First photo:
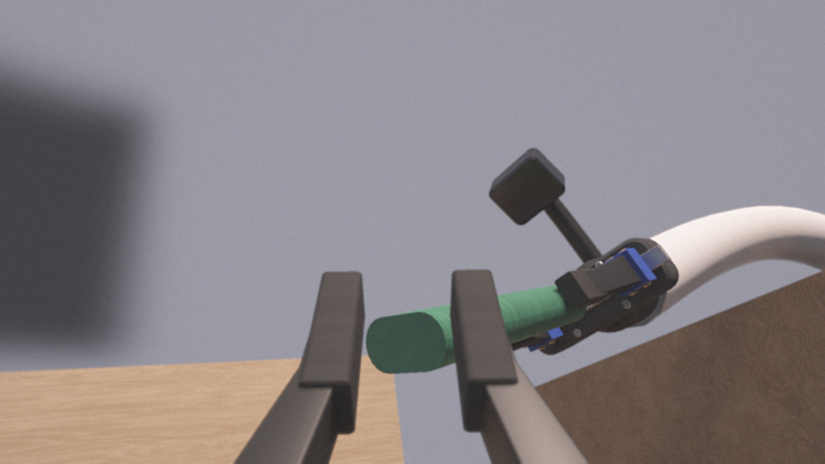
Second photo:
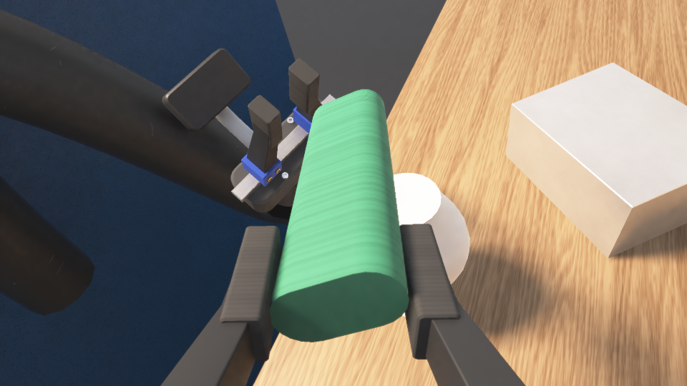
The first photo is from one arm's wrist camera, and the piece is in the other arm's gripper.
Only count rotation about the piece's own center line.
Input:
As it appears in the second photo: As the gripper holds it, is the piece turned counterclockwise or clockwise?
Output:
Counterclockwise

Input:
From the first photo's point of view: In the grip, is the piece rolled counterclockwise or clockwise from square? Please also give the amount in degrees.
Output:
Clockwise, 23°

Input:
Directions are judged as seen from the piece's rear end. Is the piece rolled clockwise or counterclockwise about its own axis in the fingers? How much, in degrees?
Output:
Counterclockwise, 23°

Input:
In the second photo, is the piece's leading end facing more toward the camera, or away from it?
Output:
Away
